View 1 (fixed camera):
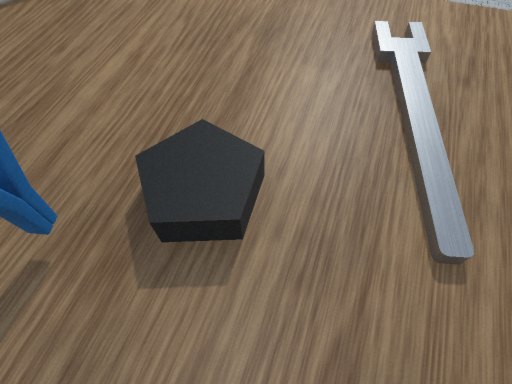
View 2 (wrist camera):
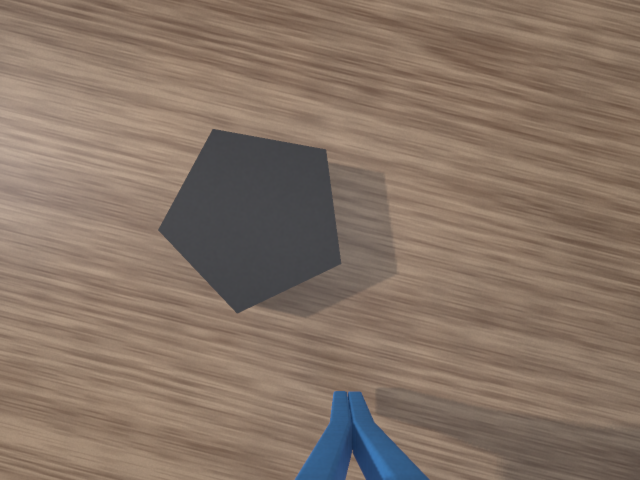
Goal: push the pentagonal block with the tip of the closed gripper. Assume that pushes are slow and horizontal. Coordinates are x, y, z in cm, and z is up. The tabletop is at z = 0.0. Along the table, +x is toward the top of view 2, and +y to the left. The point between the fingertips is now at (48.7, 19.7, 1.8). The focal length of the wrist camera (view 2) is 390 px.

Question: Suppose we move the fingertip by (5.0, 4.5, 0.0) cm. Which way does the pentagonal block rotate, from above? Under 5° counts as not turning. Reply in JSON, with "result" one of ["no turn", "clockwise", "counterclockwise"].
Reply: {"result": "clockwise"}
